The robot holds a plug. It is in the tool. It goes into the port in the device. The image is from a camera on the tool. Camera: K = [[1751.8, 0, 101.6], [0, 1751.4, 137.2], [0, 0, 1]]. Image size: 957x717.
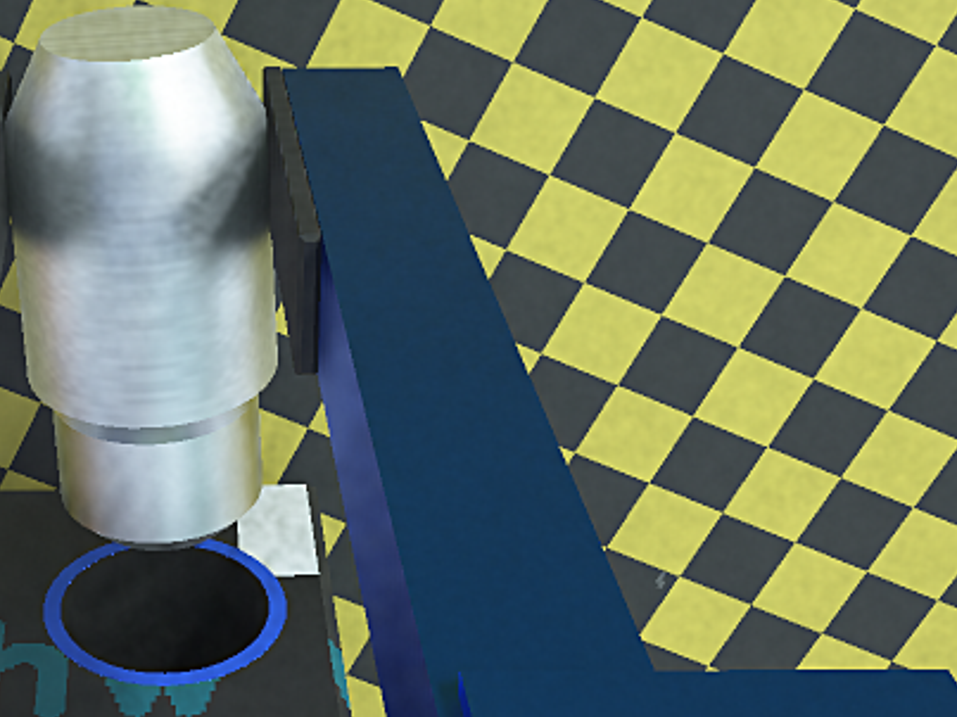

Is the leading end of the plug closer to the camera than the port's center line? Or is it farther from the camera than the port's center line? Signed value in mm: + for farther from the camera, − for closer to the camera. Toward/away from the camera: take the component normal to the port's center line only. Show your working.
Tip at (163, 509), port at (164, 605)
Gap along the axis ≈ 7.7 mm
Pushed straight in, it lands at (166, 586)
Its miss has a component of 19.5 px farther from the camera
Scale that way ≈ 7.26 px/mm
Offset = 19.5 / 7.26 = 2.7 mm
Answer: 2.7
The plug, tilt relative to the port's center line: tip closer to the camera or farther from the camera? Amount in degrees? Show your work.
Tip at (163, 509)
30 mm back along its center line: (138, 180)
If it were straight, that would be at (152, 179)
The difference has a component of 0.3 px farther from the camera
At about 5.08 px/mm, that's 0.3 / 5.08 = 0.1 mm
Its rear end leans asin(0.1 / 30) = 0° that way
Answer: 0°
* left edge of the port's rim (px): (60, 608)
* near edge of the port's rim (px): (166, 673)
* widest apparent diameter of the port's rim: 209 px
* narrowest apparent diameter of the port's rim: 129 px
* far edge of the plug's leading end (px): (162, 471)
